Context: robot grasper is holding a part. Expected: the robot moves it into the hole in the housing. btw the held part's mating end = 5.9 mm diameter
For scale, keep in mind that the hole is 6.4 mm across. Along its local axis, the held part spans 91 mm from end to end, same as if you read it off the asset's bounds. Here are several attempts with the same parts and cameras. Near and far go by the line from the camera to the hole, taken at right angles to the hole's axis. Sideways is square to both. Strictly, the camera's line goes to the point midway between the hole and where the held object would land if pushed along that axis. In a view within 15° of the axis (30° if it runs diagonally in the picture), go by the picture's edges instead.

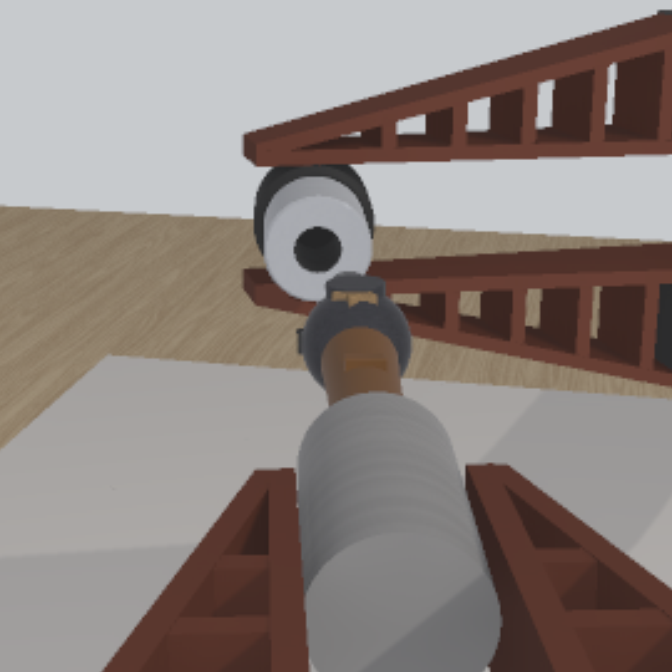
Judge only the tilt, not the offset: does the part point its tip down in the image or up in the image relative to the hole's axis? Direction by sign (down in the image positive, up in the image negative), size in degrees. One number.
0
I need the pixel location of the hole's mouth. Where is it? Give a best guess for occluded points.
(317, 250)
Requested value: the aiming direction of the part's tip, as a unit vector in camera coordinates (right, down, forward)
[0.06, -0.30, 0.95]
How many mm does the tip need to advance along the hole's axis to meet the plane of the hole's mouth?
Hard to tell when looking along the axis: about 8 to 31 mm. A side view would settle it.

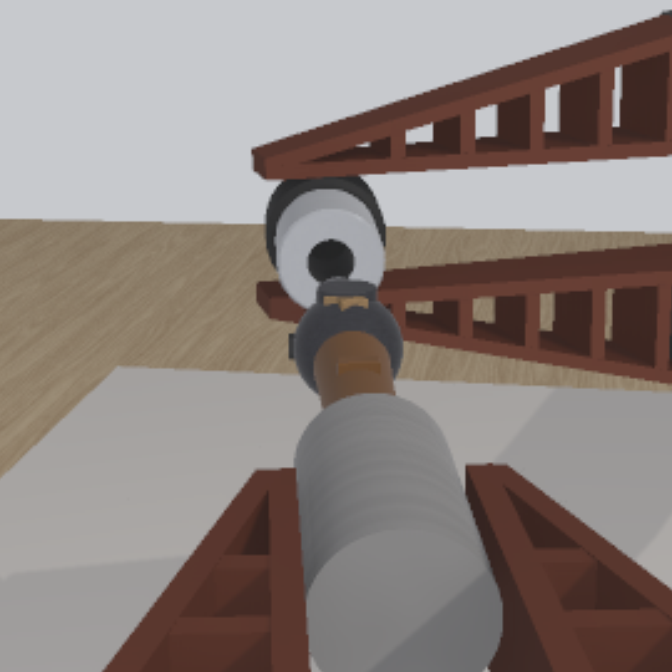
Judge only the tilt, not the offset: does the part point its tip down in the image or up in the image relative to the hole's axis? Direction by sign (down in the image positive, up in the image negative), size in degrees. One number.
0
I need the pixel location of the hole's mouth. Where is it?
(330, 262)
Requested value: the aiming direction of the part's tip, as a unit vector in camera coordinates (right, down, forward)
[0.05, -0.29, 0.96]
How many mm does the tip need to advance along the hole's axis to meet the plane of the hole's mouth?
Hard to tell when looking along the axis: about 8 to 31 mm. A side view would settle it.

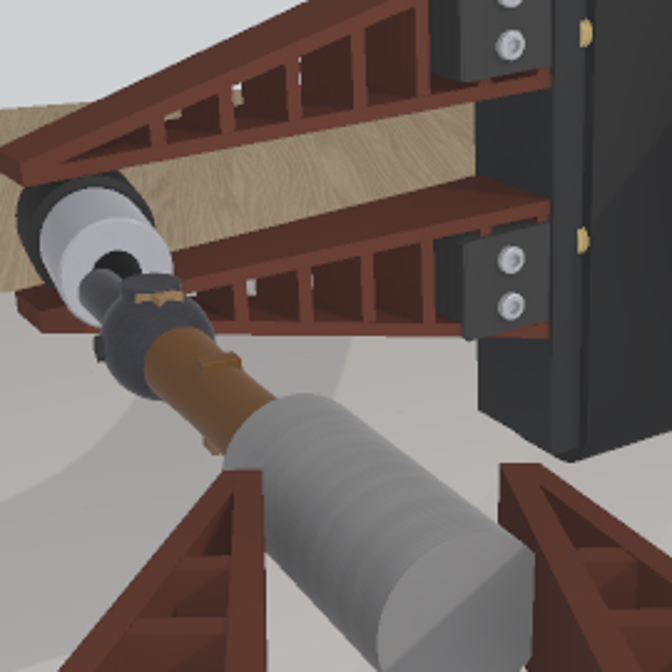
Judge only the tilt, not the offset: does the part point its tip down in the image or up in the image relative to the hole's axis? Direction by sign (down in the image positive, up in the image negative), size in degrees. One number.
2
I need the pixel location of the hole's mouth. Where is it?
(116, 275)
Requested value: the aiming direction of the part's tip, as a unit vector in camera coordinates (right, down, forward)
[-0.34, -0.30, 0.89]
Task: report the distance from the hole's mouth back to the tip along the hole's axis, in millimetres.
7.0 mm

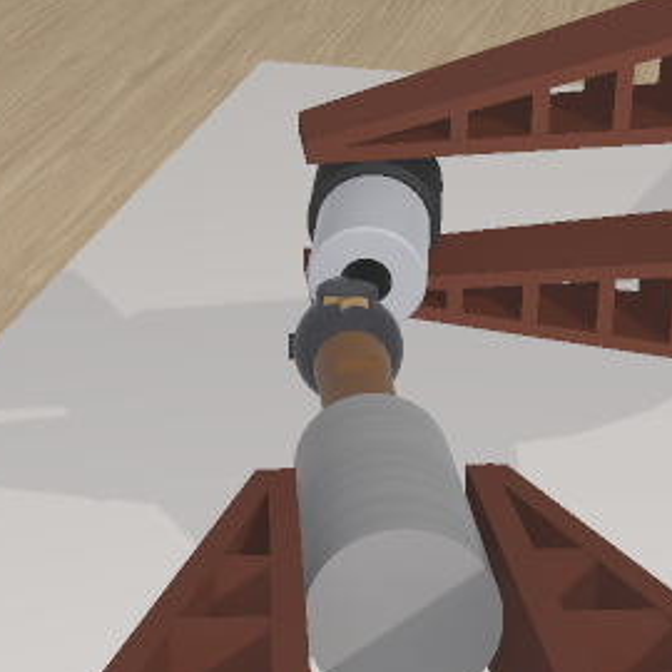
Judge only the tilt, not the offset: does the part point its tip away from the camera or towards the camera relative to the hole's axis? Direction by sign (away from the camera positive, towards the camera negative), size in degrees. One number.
16
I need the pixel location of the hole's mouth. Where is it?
(366, 281)
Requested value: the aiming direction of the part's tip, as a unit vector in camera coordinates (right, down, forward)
[0.05, -0.29, 0.96]
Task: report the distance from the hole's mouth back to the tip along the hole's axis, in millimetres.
1.0 mm

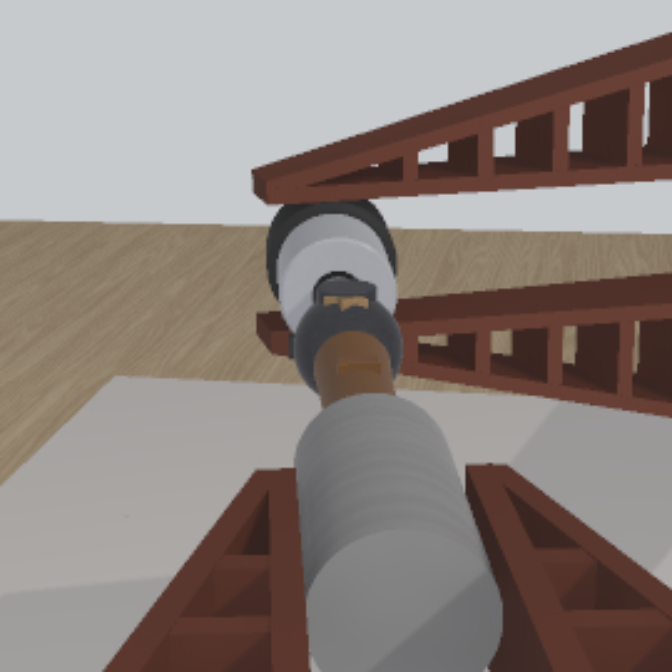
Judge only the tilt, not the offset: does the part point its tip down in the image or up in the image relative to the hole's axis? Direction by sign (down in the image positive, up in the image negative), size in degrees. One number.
0
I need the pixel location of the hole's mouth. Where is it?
(338, 296)
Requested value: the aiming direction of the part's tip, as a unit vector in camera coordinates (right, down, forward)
[0.05, -0.29, 0.96]
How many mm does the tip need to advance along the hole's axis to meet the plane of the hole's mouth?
Hard to tell when looking along the axis: about 0 to 12 mm. A side view would settle it.

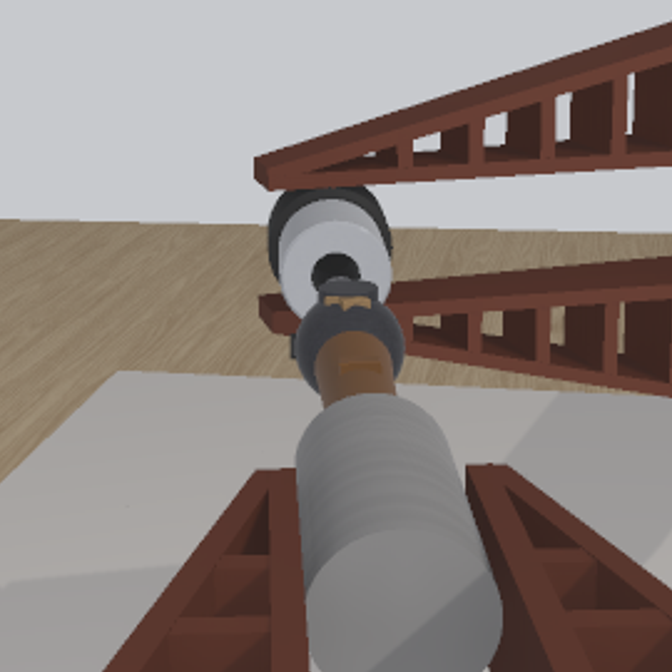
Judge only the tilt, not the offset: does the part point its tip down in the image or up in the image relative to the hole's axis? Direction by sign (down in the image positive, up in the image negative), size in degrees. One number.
0
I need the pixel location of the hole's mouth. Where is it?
(335, 276)
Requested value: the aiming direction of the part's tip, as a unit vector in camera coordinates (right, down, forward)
[0.05, -0.29, 0.96]
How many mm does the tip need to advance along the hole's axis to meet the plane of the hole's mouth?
Hard to tell when looking along the axis: about 1 to 23 mm. A side view would settle it.

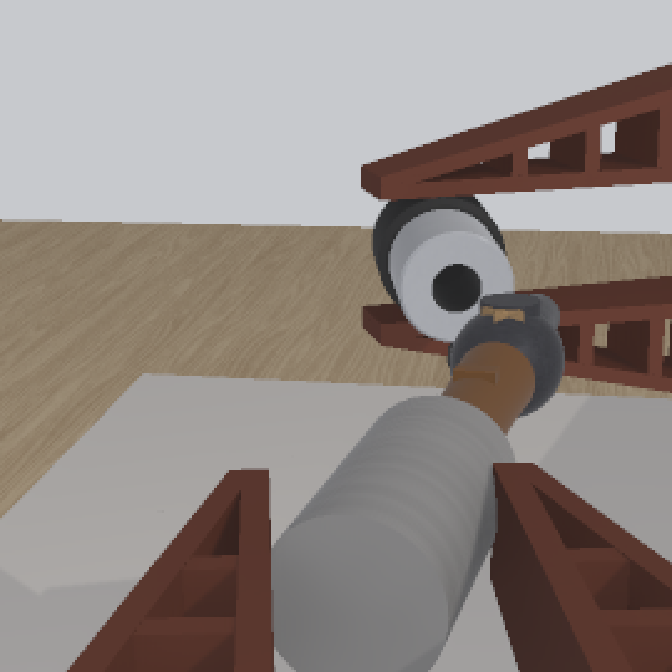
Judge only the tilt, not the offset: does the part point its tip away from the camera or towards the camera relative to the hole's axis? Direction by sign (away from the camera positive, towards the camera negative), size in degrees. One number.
11
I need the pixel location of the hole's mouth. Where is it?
(456, 288)
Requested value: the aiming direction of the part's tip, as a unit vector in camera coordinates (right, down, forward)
[0.36, -0.25, 0.90]
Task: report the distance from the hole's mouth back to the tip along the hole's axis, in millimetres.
11.4 mm

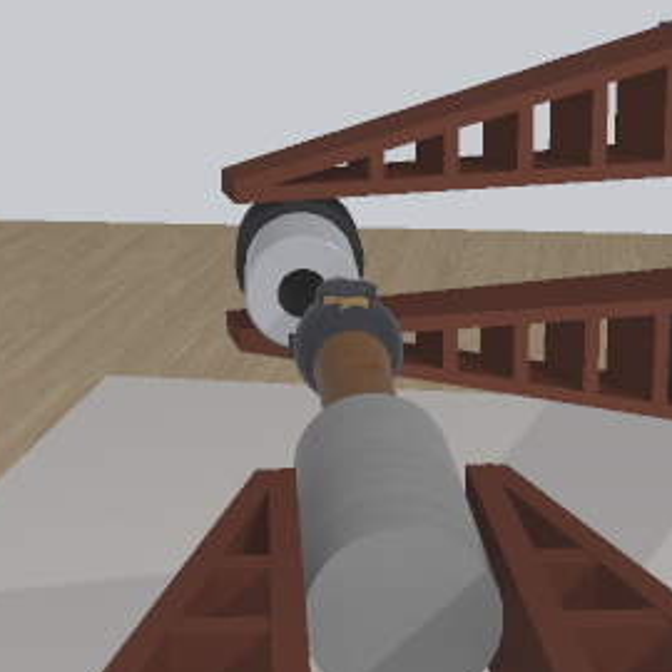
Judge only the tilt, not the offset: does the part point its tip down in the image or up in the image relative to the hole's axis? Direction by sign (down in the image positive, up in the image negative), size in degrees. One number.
0
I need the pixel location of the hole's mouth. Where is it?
(302, 293)
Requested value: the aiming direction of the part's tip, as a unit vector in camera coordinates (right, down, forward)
[0.05, -0.29, 0.96]
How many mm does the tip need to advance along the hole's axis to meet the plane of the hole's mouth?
Hard to tell when looking along the axis: about 0 to 14 mm. A side view would settle it.
